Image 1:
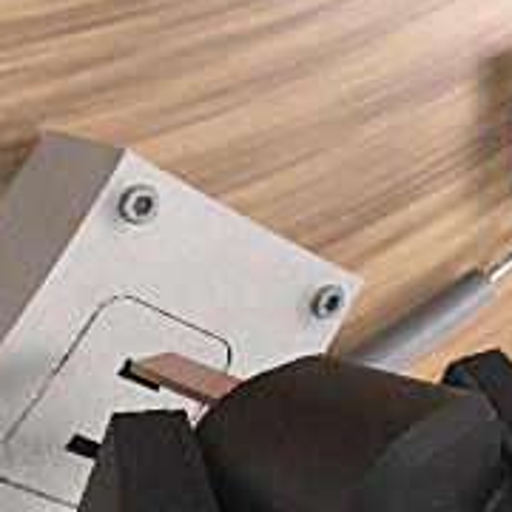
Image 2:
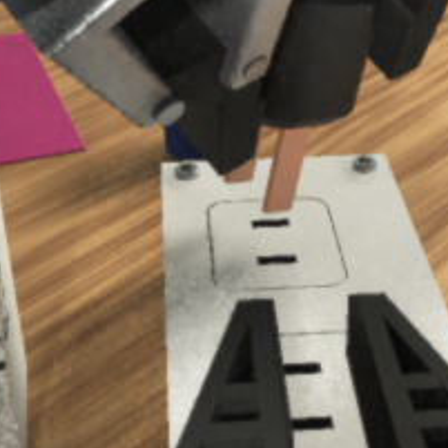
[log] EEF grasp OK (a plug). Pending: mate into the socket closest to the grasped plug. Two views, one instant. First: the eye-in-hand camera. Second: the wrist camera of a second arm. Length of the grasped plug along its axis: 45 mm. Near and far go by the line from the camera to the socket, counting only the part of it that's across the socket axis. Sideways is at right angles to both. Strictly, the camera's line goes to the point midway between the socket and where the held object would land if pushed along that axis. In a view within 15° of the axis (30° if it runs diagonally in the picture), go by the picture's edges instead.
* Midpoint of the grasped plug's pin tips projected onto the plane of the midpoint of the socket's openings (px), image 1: (116, 383)
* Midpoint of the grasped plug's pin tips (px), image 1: (143, 403)
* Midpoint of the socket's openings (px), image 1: (117, 412)
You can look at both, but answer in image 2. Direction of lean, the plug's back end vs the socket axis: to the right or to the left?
Right
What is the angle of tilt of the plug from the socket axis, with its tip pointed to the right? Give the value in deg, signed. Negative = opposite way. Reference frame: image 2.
-11
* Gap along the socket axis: 0.80 cm
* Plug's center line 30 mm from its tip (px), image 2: (288, 48)
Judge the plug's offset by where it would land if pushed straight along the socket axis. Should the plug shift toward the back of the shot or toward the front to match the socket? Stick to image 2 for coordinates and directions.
Toward the front
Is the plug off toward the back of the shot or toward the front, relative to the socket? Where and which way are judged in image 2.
Toward the back
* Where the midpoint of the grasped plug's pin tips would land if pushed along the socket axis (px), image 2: (256, 230)
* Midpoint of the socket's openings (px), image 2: (273, 241)
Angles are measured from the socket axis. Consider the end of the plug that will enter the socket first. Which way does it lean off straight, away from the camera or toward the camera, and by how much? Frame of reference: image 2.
Toward the camera, 6°
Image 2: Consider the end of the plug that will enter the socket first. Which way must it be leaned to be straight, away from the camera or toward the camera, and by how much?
Away from the camera, 6°
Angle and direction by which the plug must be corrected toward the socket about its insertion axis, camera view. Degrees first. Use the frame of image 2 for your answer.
31° clockwise
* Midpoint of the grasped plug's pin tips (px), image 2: (256, 196)
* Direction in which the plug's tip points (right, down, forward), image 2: [-0.18, 0.86, 0.48]
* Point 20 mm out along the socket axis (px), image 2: (275, 151)
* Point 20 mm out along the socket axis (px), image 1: (190, 469)
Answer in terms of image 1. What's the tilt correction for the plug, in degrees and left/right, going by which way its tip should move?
7° right
